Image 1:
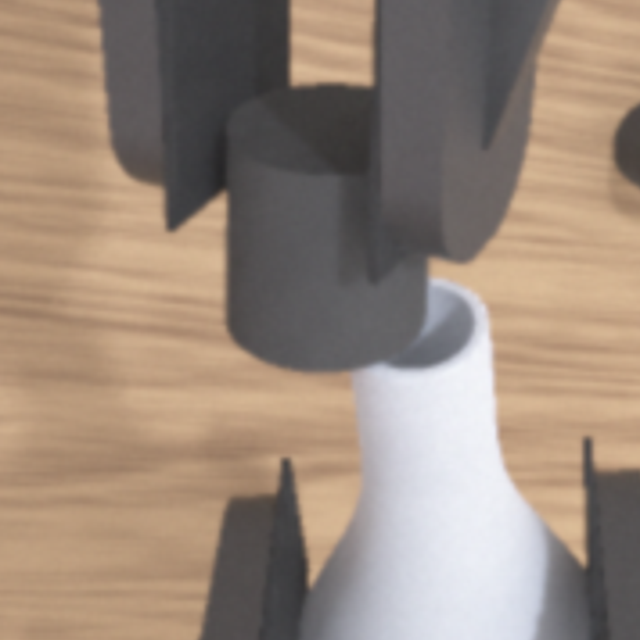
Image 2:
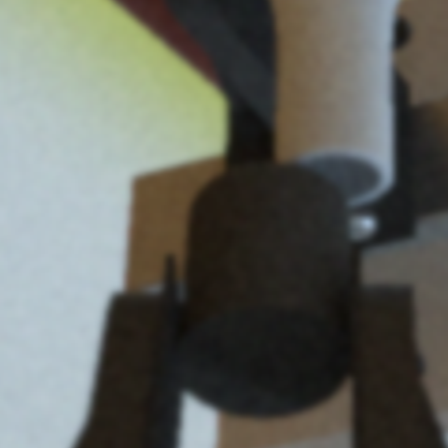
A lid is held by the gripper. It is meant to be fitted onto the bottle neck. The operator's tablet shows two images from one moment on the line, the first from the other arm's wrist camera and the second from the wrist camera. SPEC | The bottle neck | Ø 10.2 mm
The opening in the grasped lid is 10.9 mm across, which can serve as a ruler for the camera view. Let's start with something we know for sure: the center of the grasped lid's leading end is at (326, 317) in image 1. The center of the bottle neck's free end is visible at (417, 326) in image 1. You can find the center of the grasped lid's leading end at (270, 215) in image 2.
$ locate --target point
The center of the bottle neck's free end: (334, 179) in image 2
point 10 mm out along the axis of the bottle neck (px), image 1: (407, 222)
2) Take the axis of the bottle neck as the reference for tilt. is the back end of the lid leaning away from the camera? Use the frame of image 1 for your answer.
yes
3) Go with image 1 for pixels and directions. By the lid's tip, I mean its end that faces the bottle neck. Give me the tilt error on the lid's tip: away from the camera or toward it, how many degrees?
Toward the camera, 11.6°
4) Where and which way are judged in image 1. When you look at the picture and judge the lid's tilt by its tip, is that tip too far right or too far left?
The tip is too far left.
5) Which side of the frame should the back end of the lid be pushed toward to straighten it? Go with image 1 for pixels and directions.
Left
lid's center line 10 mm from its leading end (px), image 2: (266, 311)
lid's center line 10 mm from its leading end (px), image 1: (331, 192)
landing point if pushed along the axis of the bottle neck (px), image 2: (270, 197)
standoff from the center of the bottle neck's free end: 2 mm
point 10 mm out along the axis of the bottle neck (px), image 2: (333, 289)
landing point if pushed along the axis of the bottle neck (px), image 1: (329, 335)
